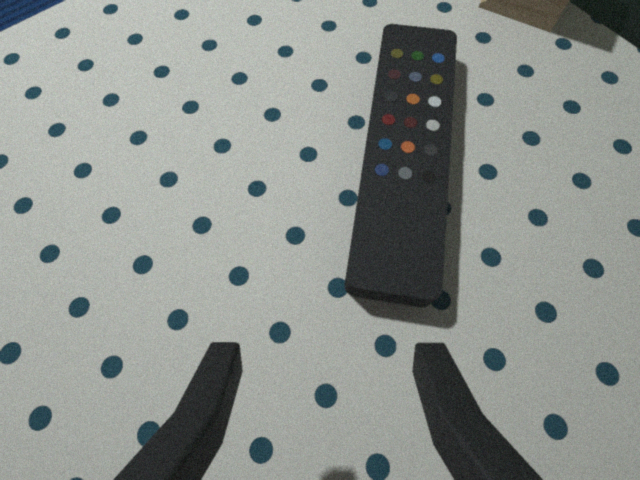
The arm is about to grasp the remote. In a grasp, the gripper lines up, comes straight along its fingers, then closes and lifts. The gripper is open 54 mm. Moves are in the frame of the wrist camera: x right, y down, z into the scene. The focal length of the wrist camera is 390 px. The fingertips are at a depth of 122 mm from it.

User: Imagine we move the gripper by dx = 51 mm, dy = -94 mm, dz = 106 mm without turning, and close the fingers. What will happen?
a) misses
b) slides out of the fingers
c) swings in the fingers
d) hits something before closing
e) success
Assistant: d

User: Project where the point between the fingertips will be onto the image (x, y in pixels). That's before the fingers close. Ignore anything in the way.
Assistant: (411, 143)
